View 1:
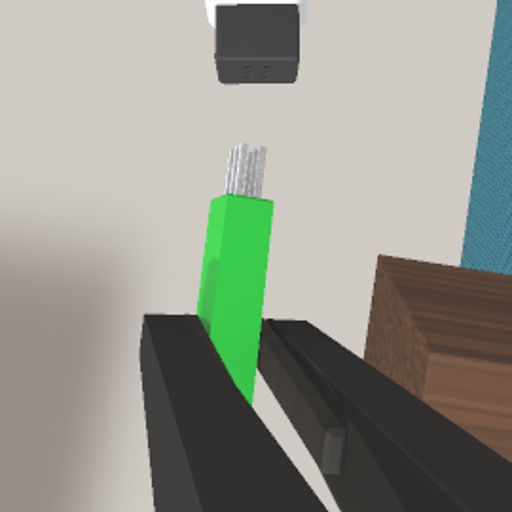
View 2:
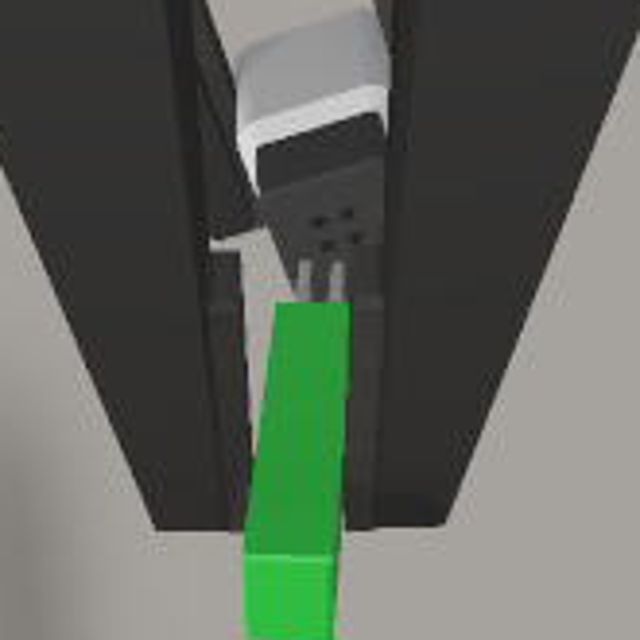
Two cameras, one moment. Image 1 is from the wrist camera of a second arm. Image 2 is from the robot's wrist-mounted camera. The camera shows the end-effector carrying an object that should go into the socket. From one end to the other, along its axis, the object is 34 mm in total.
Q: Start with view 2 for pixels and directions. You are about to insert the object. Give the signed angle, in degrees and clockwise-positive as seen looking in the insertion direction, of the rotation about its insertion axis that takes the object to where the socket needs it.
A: -16.7°

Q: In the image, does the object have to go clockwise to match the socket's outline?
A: No.

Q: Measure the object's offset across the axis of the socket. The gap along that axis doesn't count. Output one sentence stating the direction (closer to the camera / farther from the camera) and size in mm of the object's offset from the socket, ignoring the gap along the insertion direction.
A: The object is 3.4 mm closer to the camera.

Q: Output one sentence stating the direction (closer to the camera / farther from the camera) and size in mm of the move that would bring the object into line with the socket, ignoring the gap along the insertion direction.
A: Move it 3.4 mm farther from the camera.

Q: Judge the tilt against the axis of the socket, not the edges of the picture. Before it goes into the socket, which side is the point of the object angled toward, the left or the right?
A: It's angled toward the right.

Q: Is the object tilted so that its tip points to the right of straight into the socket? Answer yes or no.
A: yes

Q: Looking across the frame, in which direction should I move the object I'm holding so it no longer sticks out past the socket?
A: To the right.

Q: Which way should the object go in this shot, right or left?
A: It should go right.

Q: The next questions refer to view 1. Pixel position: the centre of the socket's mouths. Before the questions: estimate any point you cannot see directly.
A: [257, 72]

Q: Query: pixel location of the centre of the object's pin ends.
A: [247, 148]

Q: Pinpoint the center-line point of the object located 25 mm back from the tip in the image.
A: [223, 350]

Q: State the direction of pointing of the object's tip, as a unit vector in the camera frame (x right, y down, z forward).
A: [0.13, -0.94, 0.30]

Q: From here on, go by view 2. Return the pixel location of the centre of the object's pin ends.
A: [321, 291]

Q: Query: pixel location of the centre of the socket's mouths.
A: [342, 243]

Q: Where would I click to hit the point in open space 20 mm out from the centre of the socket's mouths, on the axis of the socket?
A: [357, 392]

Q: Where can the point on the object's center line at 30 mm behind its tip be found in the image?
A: [292, 558]

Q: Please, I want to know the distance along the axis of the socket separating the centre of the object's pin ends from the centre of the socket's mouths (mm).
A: 11.1 mm

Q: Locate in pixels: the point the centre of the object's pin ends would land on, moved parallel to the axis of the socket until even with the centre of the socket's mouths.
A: [315, 212]

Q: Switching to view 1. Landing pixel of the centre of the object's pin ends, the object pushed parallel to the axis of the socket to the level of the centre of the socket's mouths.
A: [247, 65]

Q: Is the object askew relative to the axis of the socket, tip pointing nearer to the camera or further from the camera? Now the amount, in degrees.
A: further, 0.5 deg

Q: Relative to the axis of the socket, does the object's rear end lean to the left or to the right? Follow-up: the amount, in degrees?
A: left, 6.8 deg

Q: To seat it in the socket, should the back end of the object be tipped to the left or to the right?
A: right
